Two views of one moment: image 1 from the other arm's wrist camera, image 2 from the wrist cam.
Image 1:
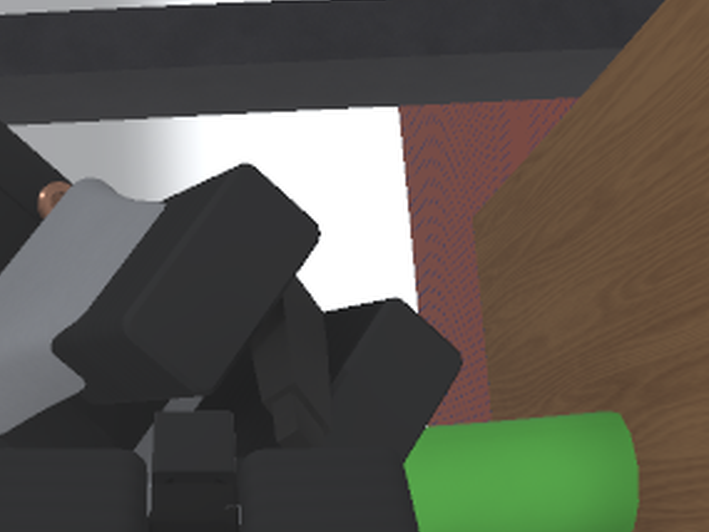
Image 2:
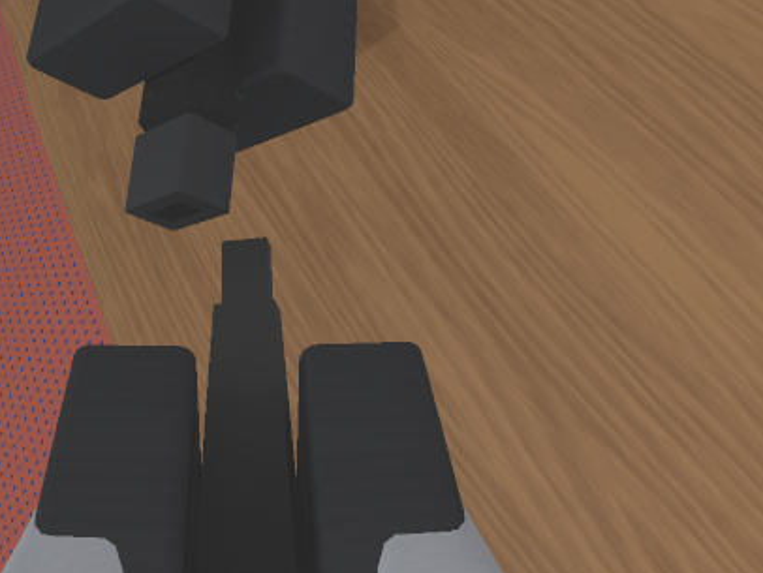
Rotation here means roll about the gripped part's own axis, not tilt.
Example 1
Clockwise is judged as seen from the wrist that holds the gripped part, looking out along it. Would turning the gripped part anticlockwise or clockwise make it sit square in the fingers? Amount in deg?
Clockwise, 12°
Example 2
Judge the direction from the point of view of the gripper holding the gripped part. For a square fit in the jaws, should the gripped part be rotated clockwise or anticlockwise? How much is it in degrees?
Clockwise, 12°
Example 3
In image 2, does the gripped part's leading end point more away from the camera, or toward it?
Away
